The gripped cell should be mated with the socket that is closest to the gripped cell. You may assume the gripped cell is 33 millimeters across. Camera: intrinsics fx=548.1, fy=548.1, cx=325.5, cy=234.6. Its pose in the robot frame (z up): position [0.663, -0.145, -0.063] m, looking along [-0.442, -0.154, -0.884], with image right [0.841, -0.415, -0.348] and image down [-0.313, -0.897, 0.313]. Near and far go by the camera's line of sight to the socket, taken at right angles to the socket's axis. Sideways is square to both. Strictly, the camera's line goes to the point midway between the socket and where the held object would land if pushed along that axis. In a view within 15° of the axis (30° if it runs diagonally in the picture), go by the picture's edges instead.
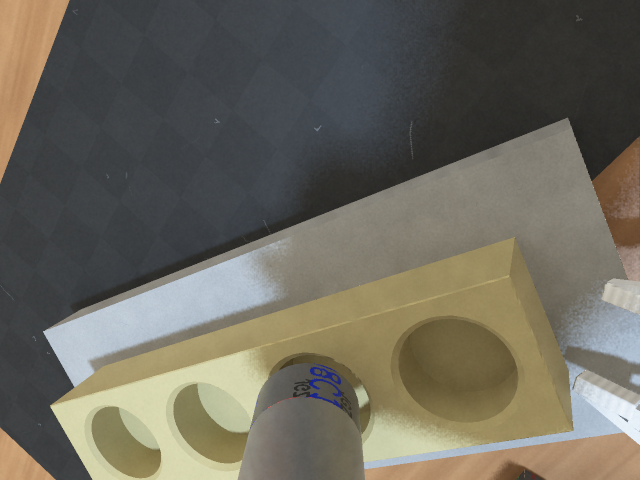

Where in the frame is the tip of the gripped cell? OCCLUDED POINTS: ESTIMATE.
(307, 409)
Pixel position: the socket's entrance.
(318, 404)
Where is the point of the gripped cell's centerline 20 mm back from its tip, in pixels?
(304, 448)
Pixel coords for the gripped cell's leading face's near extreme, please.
(329, 367)
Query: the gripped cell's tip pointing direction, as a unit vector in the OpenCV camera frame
[0.01, -0.26, 0.97]
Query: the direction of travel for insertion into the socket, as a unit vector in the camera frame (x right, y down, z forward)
[0.35, -0.31, 0.88]
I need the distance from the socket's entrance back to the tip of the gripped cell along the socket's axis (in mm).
10
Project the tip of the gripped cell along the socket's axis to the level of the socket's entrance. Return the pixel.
(318, 391)
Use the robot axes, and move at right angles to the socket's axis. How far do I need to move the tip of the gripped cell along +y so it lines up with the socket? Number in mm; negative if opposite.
-5
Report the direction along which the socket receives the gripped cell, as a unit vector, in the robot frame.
[0.00, 0.00, -1.00]
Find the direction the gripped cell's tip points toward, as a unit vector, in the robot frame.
[-0.34, 0.08, -0.94]
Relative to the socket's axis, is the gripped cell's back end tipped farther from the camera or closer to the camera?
closer
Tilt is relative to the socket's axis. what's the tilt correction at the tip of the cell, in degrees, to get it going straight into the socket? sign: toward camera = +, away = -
+13°
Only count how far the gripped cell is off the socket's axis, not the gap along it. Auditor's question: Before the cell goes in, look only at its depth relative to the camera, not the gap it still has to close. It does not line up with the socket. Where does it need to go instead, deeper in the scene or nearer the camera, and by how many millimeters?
Deeper in the scene, 5 mm
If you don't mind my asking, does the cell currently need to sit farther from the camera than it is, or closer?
farther
